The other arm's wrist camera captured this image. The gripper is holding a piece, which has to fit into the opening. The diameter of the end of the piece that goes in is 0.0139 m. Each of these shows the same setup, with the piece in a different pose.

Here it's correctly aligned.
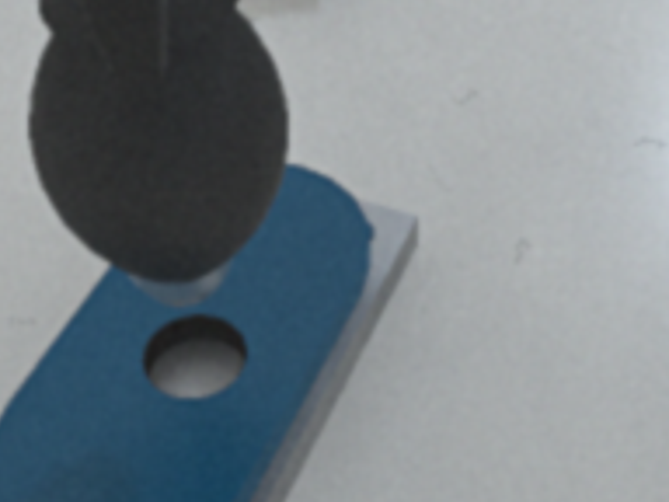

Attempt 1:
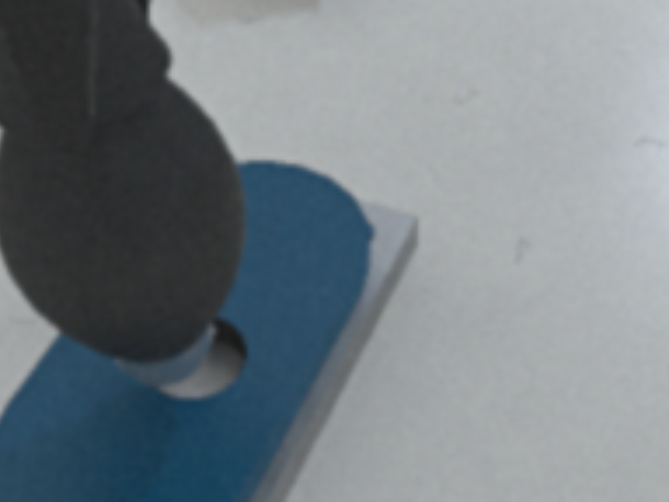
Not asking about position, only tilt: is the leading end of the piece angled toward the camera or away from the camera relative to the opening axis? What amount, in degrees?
7° toward
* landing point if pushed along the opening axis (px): (173, 380)

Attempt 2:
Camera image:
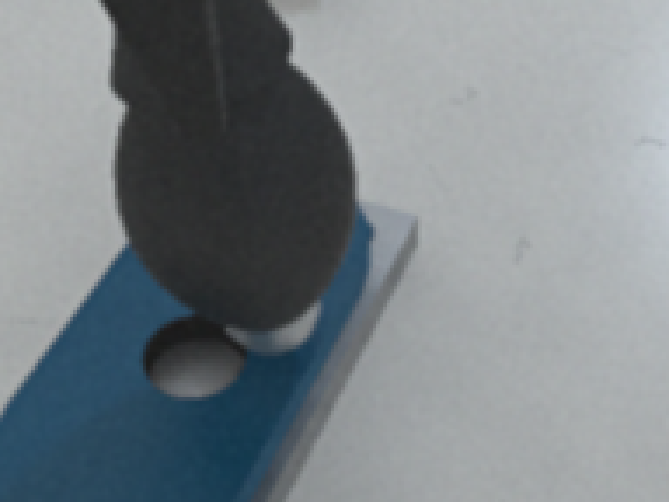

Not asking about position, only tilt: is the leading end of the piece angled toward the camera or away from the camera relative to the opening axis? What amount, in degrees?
5° toward
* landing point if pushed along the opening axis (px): (277, 340)

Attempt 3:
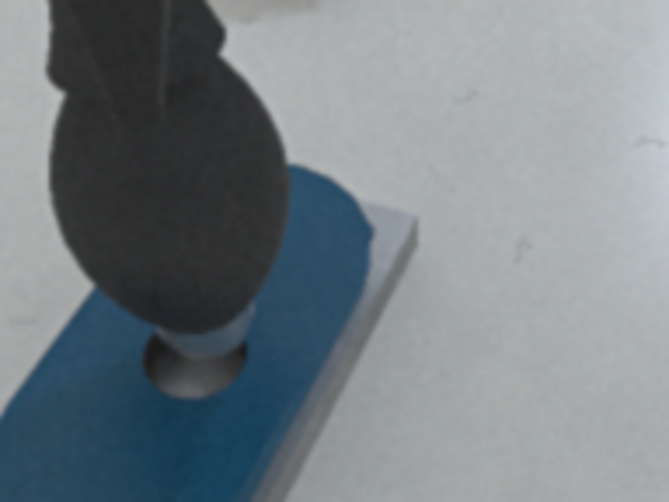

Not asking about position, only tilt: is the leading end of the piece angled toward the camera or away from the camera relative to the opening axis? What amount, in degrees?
10° toward
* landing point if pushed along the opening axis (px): (211, 344)

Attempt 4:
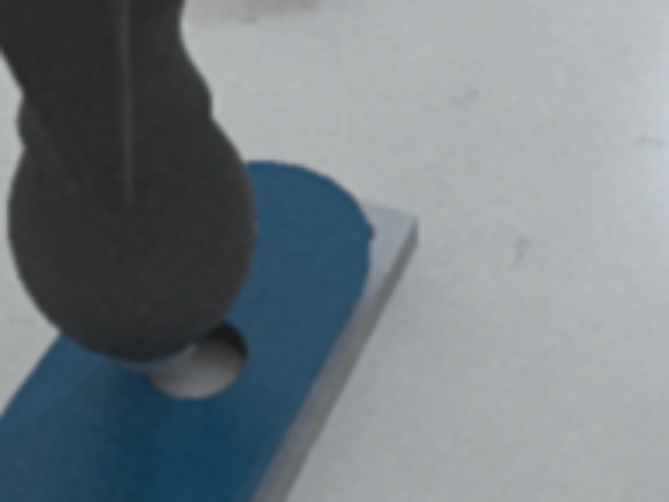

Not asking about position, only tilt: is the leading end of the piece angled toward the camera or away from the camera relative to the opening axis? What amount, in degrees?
5° away
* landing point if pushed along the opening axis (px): (155, 353)

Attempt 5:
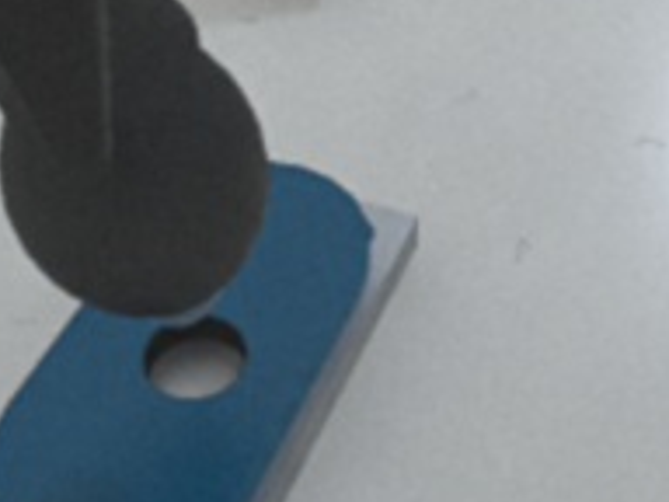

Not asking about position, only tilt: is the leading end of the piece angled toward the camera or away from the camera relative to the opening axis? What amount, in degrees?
9° away
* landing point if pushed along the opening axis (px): (191, 367)
